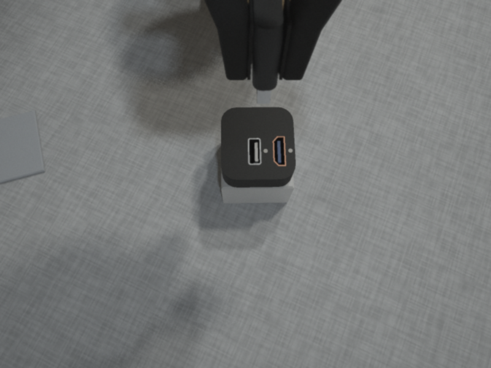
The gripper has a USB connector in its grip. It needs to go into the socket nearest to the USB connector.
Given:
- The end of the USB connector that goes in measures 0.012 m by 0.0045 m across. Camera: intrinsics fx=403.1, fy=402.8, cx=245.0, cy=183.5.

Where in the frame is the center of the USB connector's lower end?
(263, 88)
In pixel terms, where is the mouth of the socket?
(254, 151)
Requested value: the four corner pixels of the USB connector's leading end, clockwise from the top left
(256, 73), (269, 73), (270, 104), (256, 104)
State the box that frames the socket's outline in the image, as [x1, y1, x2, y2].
[248, 139, 260, 163]
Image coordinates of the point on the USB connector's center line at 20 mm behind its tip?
(265, 53)
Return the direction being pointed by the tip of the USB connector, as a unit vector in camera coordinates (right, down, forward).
[0.01, 0.29, 0.96]
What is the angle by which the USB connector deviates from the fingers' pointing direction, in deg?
7
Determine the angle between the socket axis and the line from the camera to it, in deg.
22
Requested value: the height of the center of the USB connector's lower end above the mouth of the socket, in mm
59
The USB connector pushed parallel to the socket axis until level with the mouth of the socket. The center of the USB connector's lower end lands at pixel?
(256, 151)
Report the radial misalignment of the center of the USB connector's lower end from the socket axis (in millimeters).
1
